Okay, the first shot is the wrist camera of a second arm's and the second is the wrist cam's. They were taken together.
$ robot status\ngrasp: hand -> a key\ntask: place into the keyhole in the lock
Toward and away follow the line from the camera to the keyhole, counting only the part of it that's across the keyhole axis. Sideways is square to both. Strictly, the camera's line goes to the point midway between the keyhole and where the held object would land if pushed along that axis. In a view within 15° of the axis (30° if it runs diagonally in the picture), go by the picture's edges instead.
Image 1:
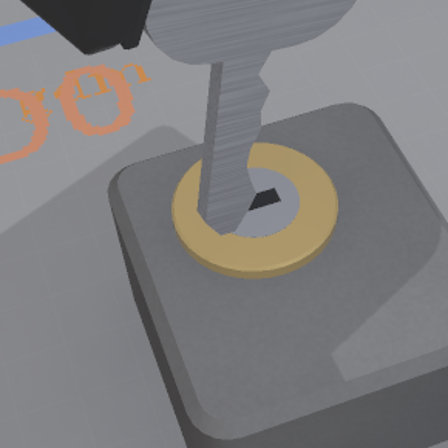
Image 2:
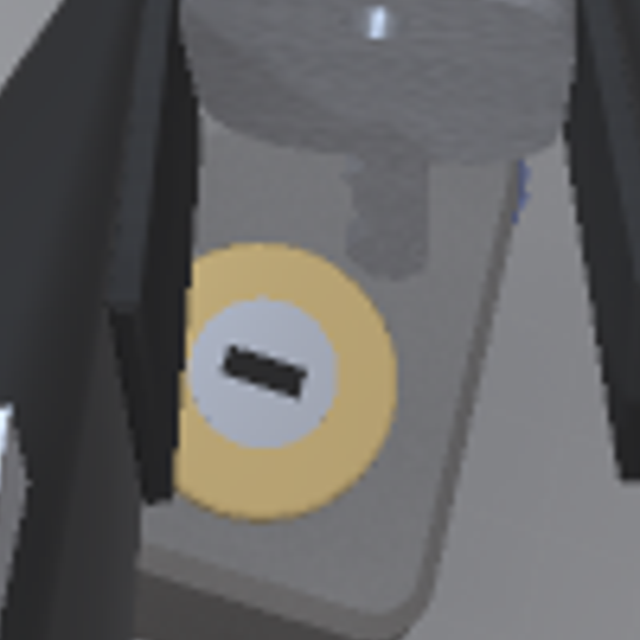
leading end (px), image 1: (223, 227)
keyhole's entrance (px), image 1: (254, 201)
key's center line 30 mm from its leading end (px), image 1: (251, 13)
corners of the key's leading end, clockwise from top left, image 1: (212, 223), (226, 218), (235, 231), (220, 235)
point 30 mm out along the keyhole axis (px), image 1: (247, 28)
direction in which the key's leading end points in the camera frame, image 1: [-0.10, 0.65, 0.76]
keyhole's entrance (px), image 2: (263, 371)
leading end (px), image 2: (387, 265)
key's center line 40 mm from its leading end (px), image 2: (378, 49)
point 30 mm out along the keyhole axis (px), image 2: (313, 236)
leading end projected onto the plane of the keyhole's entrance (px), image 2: (370, 300)
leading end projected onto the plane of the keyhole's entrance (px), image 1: (227, 265)
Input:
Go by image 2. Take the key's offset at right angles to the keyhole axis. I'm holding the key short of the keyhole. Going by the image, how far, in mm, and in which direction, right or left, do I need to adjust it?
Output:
6.1 mm, left
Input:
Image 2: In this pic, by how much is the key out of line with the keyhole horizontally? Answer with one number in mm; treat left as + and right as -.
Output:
-6.1 mm
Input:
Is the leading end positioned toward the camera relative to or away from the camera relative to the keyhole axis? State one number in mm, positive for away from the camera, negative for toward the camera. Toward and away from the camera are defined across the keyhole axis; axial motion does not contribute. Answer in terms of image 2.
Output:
9.9
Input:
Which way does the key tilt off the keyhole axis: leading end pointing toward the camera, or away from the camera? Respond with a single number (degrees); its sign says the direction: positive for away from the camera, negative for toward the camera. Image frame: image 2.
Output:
5
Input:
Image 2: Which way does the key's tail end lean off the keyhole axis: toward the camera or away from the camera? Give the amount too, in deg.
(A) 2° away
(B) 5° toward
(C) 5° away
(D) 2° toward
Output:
B
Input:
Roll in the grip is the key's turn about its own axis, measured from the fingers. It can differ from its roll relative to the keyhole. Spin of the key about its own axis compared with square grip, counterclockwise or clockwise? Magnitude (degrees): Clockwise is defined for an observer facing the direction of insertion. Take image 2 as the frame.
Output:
clockwise, 8°
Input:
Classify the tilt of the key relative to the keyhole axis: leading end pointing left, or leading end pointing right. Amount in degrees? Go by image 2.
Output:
right, 10°
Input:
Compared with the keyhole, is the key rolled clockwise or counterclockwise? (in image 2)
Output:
counterclockwise
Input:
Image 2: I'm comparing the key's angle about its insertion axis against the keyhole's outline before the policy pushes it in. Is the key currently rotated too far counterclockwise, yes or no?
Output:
Yes.
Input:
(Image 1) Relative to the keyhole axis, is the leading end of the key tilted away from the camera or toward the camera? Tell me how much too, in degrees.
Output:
toward, 7°
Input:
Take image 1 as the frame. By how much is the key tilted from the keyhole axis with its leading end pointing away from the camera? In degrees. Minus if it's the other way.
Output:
-7
